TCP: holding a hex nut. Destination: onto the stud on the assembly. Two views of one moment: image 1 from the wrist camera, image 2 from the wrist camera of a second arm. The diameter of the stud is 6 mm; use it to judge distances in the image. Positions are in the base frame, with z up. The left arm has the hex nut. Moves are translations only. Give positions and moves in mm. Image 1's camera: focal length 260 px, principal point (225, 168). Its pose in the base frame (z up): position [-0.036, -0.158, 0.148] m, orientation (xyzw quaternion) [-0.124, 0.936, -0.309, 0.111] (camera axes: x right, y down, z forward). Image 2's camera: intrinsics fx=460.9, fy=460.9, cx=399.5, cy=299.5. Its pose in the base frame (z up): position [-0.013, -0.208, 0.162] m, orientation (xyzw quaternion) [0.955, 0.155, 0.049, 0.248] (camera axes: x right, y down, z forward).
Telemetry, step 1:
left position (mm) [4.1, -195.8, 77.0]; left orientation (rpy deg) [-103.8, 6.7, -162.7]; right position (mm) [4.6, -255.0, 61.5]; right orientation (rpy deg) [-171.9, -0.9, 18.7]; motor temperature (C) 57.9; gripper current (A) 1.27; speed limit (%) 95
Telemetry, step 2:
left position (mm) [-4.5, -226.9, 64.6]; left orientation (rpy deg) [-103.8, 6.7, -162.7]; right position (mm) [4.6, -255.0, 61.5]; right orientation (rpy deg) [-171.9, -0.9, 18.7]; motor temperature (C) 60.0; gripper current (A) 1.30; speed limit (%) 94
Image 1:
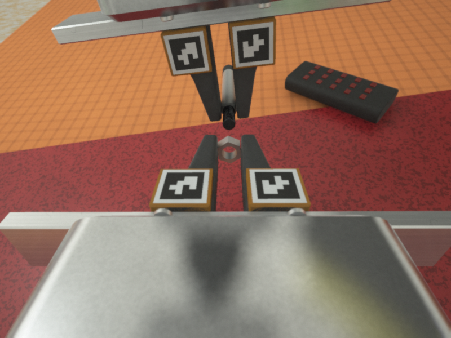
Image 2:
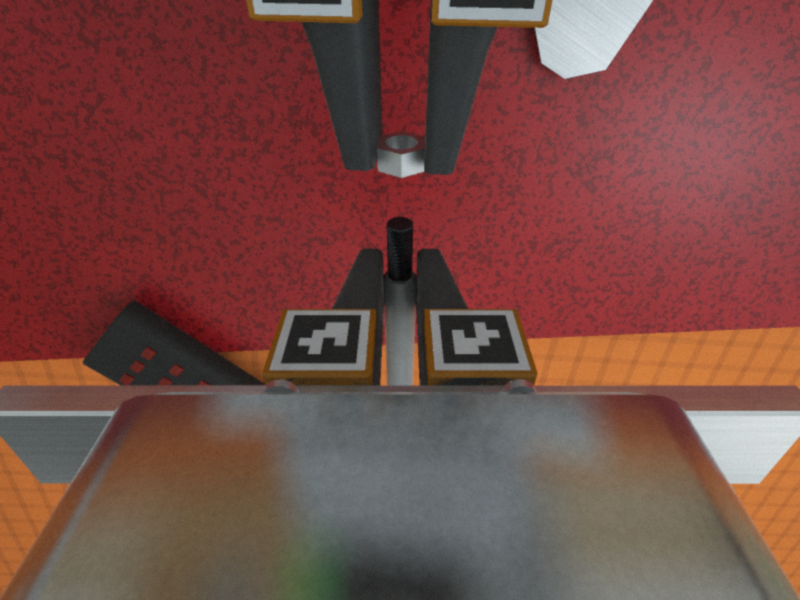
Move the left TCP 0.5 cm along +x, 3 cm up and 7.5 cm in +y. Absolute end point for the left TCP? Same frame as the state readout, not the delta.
[0.5, -151.9, 94.6]
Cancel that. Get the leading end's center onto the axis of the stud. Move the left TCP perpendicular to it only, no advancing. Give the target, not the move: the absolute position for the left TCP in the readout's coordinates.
[-4.5, -228.0, 68.9]
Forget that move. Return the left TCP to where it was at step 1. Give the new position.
[4.1, -195.8, 77.0]
